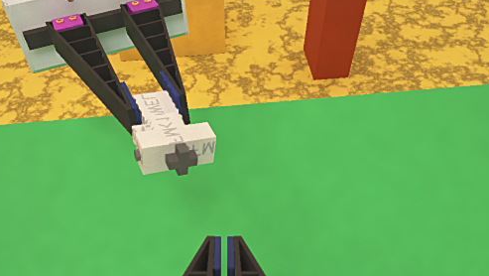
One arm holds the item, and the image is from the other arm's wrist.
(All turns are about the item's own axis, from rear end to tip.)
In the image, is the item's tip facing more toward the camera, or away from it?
toward
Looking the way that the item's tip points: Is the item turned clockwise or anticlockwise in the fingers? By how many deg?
10° anticlockwise
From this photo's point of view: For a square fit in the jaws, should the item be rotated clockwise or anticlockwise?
anticlockwise
